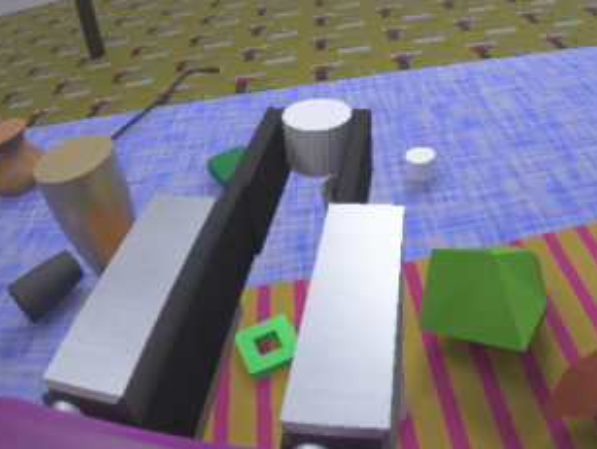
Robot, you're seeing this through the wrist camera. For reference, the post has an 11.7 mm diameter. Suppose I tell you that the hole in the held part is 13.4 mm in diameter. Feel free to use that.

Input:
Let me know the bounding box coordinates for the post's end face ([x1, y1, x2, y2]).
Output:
[319, 172, 358, 195]
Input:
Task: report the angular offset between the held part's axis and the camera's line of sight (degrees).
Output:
59
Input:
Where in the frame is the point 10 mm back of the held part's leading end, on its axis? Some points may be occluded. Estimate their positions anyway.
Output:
(318, 128)
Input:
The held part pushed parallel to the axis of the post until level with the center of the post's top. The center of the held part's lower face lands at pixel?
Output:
(325, 184)
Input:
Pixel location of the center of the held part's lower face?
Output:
(320, 159)
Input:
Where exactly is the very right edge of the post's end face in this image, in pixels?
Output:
(358, 180)
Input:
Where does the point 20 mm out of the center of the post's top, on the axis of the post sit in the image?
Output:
(328, 125)
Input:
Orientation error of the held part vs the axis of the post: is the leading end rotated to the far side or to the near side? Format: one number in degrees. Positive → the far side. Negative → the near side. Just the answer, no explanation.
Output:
0
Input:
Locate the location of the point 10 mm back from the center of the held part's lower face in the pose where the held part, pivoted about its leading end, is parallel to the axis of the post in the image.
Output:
(314, 129)
